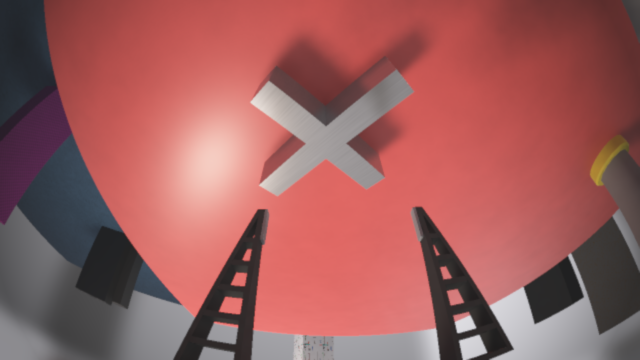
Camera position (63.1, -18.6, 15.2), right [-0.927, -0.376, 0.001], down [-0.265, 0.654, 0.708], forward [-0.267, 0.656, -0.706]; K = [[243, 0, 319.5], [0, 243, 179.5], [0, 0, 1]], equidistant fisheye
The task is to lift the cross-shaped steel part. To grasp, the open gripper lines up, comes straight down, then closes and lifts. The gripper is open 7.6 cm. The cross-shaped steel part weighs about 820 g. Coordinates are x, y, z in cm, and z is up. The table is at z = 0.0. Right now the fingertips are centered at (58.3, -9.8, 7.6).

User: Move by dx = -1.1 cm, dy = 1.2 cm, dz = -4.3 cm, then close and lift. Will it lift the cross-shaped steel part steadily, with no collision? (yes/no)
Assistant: no
